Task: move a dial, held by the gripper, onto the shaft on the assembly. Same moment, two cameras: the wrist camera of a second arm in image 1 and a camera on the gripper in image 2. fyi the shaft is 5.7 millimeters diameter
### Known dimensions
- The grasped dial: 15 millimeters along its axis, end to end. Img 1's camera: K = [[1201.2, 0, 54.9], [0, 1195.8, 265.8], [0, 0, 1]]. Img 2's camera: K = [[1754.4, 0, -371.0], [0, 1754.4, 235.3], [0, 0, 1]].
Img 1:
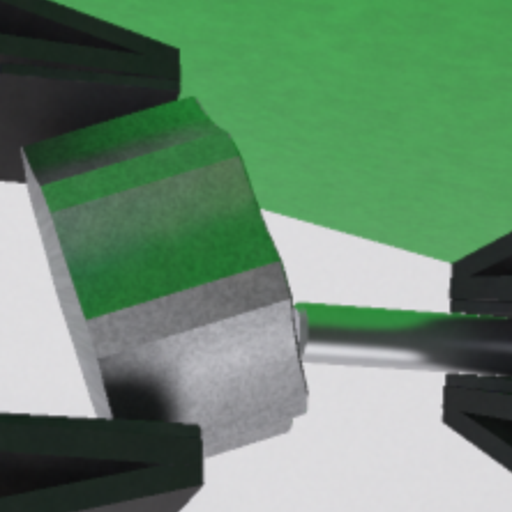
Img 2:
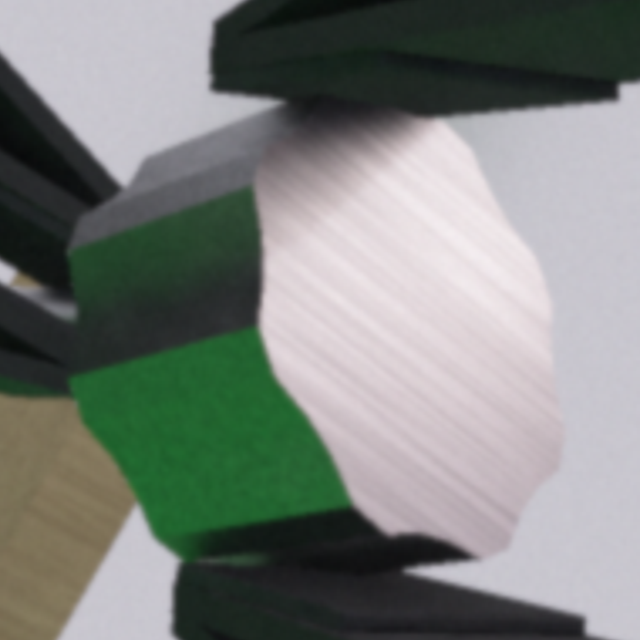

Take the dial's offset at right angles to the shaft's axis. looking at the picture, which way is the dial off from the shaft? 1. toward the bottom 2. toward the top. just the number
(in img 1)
2
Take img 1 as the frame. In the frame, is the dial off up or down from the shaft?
up
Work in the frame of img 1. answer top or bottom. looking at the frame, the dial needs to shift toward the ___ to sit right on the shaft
bottom
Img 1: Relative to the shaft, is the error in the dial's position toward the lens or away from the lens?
Toward the lens
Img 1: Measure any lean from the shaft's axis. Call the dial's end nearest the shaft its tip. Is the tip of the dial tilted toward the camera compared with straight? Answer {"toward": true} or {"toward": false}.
{"toward": true}
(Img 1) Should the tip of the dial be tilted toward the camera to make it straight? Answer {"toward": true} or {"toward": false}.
{"toward": false}
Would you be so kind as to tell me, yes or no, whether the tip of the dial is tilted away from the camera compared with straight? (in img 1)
No
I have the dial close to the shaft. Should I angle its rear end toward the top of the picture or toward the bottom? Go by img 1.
Top
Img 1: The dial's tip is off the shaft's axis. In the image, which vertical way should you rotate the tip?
Down
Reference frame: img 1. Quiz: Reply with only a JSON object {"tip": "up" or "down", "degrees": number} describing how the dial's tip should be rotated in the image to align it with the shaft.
{"tip": "down", "degrees": 21}
